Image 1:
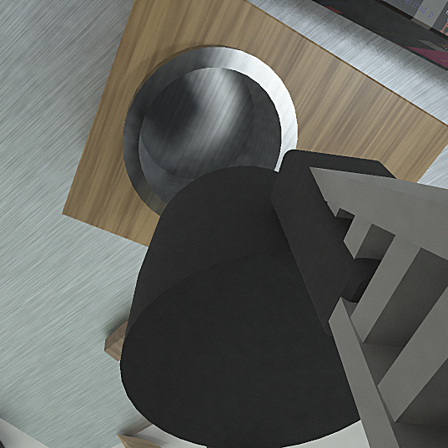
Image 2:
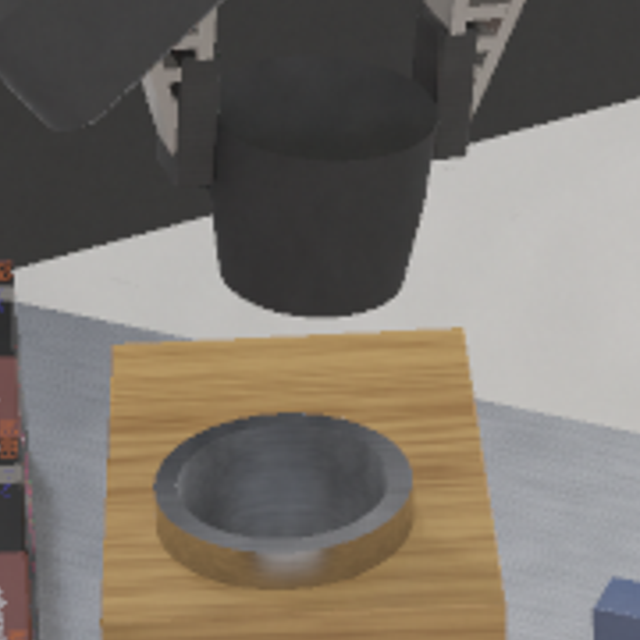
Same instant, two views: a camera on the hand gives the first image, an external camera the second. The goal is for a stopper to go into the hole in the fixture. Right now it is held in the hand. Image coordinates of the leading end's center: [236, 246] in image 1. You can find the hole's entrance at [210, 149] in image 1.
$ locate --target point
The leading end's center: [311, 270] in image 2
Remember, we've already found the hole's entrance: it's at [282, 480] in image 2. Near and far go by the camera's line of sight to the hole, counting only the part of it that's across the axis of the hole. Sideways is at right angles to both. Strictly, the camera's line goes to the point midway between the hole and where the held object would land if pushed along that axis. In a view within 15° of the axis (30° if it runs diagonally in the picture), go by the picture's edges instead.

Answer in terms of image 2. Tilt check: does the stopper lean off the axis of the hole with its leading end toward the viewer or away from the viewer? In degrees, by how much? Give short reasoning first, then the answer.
If it were straight, the stopper would be seen about 61° from end-on
It's seen about 61° from end-on
Its back end leans 61 - 61 = 0°
Answer: 0 deg
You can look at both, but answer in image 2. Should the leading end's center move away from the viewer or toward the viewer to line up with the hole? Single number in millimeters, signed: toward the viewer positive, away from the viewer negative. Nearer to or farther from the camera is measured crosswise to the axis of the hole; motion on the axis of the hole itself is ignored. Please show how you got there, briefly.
Image 2: leading end at [311, 270], hole at [282, 480]
Image 1: leading end at [236, 246], hole at [210, 149]
Let g be the gap along the axis, d the offset away from image 2's camera, and s the offset to the right in image 2
s ≈ 5.7 mm
In image 2 it looks 29.4 mm out along the axis: 0.85 g + 0.53 d = 29.4
In image 1 it looks 15.0 mm out along the axis: 0.3 g + 0.78 d + 0.54 s = 15.0
Solving: g = 33.0 mm, d = 2.6 mm
Answer: 2.6
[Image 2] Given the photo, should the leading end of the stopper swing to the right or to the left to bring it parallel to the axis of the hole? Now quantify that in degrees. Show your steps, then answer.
Leading end at [311, 270]
20 mm back along its center line: [319, 146]
If it were straight, that would be at [305, 145]
The difference has a component of 14.7 px to the right
At about 7.13 px/mm, that's 14.7 / 7.13 = 2.1 mm
Its back end leans asin(2.1 / 20) = 6° that way, so its leading end points to the left
Answer: Right, 6 deg
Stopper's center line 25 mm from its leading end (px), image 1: [262, 364]
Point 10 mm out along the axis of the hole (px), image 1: [217, 163]
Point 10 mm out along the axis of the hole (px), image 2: [279, 421]
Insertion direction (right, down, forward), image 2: [0.07, 0.92, 0.39]
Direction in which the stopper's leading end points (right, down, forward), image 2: [-0.03, 0.91, 0.41]
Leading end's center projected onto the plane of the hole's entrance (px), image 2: [321, 469]
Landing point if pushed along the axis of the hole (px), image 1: [208, 177]
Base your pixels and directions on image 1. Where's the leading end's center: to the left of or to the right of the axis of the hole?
Left
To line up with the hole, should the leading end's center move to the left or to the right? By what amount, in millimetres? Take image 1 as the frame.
Right, 3.0 mm
